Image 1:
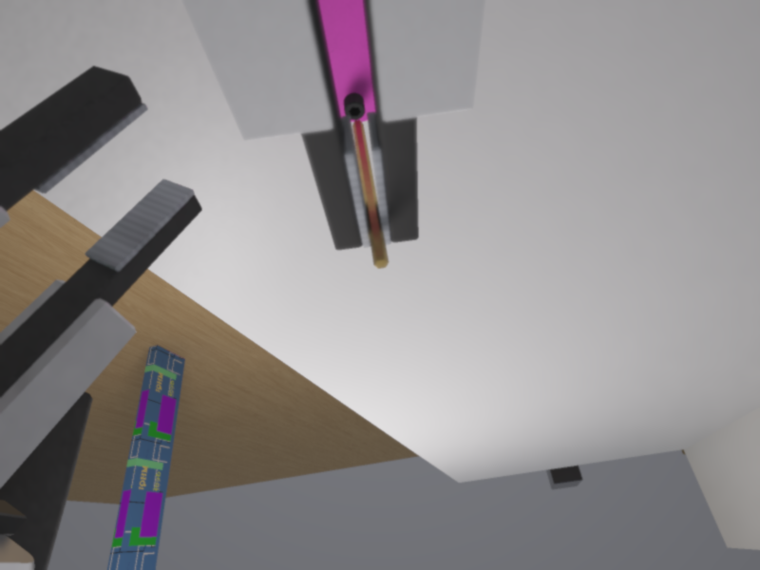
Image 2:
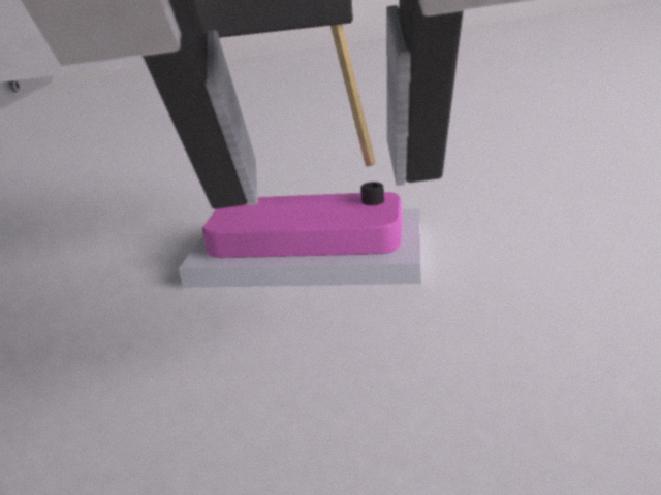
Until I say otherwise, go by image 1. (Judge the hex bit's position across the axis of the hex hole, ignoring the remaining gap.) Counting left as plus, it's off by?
-0.6 mm
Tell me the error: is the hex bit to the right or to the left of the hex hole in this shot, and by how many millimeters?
To the right, 0.6 millimeters
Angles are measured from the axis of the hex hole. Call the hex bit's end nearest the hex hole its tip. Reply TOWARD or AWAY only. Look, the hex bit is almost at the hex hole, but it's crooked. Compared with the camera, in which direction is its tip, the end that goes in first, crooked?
AWAY
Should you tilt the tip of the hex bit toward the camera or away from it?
toward
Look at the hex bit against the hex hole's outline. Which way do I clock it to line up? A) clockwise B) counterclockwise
A
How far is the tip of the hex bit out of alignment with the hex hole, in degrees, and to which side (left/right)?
2 degrees, left
